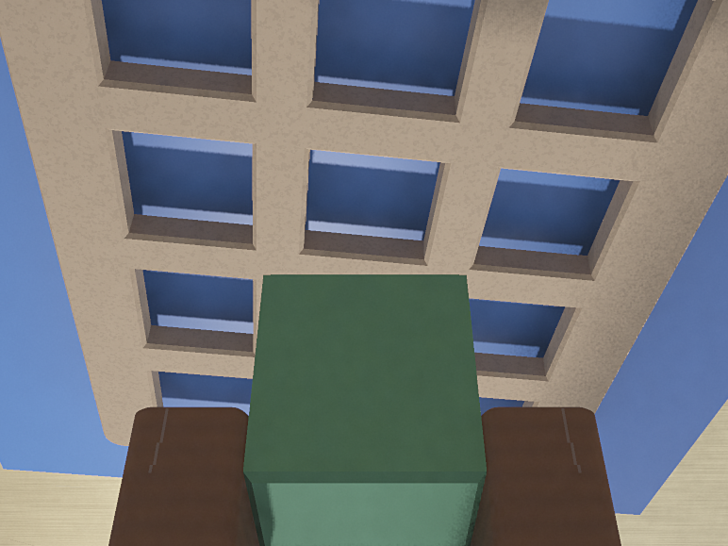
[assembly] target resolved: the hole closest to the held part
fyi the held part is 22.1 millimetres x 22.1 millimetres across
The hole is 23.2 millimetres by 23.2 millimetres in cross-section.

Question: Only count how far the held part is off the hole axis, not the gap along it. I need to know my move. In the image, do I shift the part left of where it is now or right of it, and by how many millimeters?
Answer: Right of it, 3.0 mm
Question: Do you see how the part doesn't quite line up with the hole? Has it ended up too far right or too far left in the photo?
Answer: It's ended up too far left.
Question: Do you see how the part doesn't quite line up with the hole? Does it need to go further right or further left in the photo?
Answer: It needs to go further right.
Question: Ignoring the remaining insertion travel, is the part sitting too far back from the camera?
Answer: Yes.
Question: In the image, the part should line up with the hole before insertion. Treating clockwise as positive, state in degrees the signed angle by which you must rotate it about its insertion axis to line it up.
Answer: +6°
